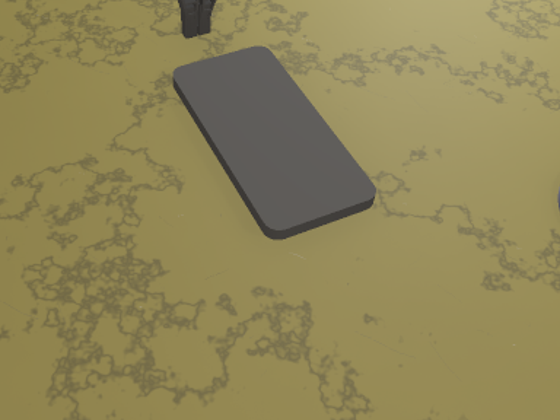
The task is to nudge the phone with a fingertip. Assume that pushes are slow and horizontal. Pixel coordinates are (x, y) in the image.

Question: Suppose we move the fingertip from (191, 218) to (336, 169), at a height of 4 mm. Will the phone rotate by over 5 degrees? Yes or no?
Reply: Yes
